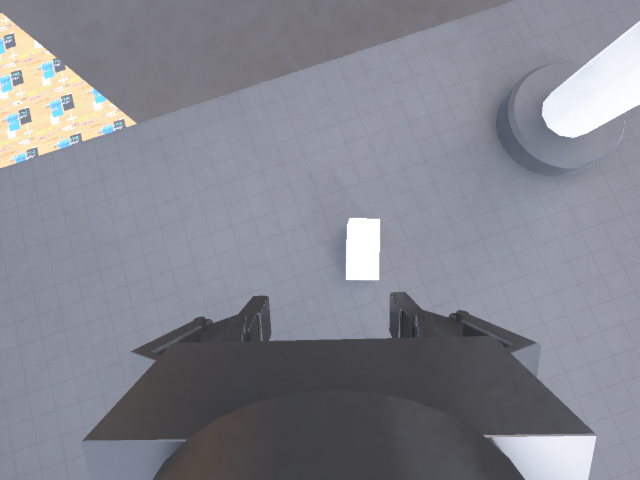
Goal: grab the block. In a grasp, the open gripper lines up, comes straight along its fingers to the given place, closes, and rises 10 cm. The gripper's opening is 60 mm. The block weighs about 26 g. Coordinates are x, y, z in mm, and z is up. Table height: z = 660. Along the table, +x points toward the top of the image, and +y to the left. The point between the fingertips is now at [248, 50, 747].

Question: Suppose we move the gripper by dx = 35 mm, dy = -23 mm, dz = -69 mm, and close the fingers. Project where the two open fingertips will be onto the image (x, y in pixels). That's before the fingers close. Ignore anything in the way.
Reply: [319, 257] and [400, 254]

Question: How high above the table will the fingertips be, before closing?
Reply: 18 mm

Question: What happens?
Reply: It's held firmly, and lifts cleanly.

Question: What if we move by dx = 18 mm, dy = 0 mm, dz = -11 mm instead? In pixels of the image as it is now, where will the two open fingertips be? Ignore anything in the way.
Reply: [274, 278] and [384, 275]

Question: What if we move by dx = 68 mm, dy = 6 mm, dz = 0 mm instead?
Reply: [261, 186] and [373, 182]
